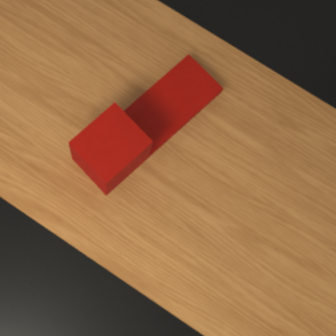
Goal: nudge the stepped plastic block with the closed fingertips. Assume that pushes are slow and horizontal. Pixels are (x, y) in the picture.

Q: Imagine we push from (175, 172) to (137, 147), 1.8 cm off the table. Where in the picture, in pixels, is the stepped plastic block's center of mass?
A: (125, 139)

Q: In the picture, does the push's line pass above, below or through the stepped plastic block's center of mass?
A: Through it

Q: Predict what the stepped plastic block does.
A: It slides along with almost no turn.
